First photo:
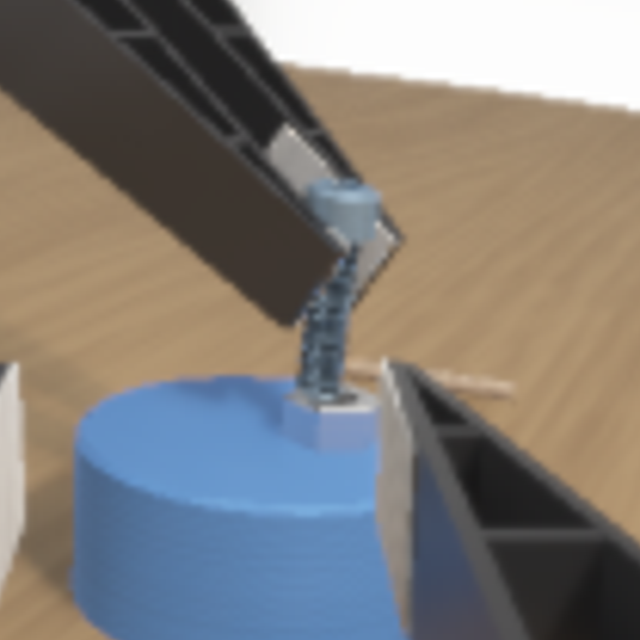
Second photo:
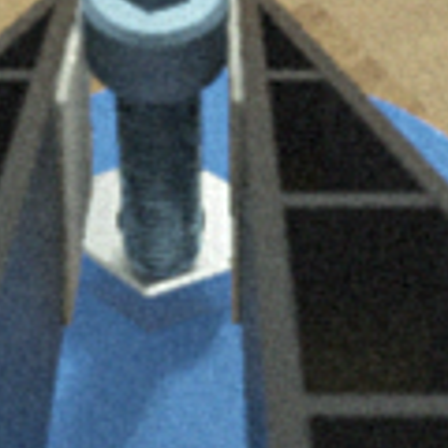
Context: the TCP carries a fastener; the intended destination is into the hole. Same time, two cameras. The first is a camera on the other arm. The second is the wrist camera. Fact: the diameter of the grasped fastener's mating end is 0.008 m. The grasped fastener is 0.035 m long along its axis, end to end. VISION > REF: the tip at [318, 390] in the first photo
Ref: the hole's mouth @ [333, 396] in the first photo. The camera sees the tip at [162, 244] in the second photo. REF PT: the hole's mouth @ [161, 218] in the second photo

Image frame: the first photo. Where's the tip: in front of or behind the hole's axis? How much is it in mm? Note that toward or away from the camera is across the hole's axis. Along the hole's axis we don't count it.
2 mm behind
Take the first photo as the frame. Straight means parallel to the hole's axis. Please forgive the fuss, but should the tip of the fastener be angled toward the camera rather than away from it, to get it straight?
Yes
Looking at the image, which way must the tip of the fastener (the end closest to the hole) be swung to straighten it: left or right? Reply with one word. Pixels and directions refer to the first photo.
right
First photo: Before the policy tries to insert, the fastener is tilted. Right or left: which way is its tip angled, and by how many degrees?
Left, 2 degrees
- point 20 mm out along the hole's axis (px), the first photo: [343, 281]
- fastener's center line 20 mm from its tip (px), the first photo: [332, 277]
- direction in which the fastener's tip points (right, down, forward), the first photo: [-0.10, 0.91, 0.40]
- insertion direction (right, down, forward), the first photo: [-0.07, 0.93, 0.37]
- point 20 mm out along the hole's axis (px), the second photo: [156, 89]
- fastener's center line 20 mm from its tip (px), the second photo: [159, 107]
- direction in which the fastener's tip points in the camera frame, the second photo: [-0.01, 0.64, 0.77]
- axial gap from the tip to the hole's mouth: 0 mm
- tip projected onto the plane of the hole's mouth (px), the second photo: [162, 246]
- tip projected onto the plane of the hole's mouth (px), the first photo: [317, 391]
